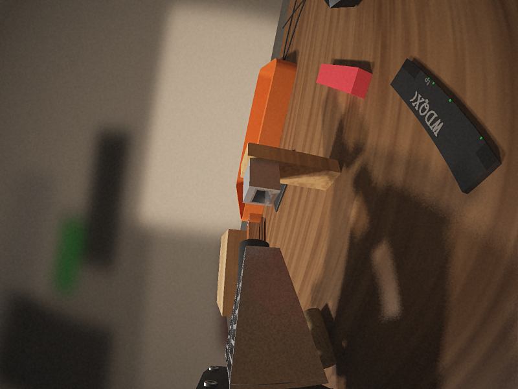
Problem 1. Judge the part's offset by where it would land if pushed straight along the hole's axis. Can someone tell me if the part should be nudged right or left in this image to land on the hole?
It should be nudged right.

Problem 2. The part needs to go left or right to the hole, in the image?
Right

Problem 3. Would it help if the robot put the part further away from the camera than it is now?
No
